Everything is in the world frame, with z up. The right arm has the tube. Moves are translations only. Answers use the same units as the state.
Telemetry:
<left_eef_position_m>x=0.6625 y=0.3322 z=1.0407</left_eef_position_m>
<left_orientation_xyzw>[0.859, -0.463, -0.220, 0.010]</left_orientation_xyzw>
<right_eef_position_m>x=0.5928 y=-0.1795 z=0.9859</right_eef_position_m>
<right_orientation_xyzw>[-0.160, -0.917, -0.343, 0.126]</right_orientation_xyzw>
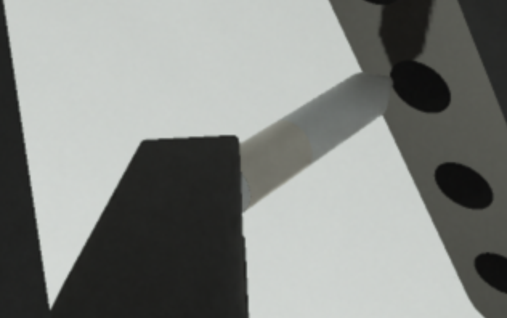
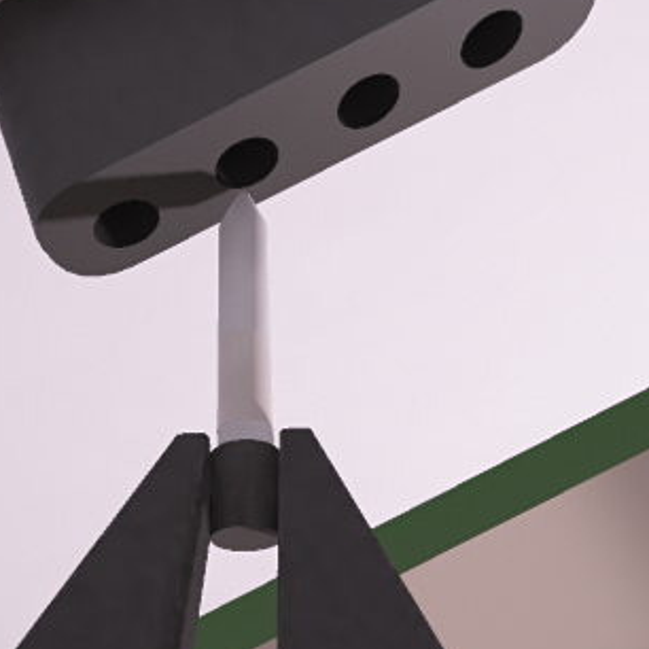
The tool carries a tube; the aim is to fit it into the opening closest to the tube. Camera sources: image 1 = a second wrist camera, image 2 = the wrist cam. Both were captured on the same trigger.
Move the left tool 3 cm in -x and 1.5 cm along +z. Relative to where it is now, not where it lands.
x=-0.0300 y=0.0000 z=0.0150
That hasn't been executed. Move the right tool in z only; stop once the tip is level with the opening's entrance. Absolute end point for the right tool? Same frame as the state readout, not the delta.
x=0.5928 y=-0.1795 z=0.9835
